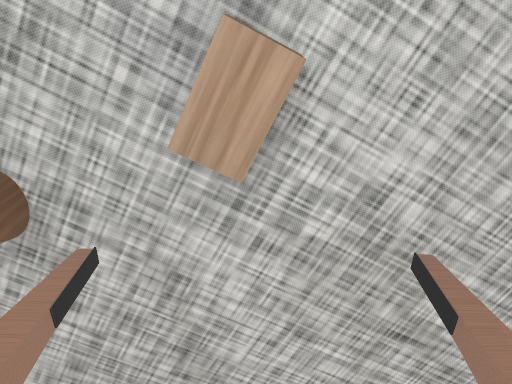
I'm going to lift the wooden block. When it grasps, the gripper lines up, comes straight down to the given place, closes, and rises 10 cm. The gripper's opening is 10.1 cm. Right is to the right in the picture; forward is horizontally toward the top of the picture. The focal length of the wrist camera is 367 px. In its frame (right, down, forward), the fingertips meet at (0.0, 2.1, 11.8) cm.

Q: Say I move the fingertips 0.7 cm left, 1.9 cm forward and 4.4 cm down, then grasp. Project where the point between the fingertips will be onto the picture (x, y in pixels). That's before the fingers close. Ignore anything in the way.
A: (237, 155)

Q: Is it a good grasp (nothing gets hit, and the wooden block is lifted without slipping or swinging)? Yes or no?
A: No

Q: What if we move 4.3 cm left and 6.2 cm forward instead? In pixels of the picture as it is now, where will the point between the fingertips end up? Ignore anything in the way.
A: (83, 52)

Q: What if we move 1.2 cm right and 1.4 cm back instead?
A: (291, 292)

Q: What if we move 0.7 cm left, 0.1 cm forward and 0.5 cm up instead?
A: (233, 263)
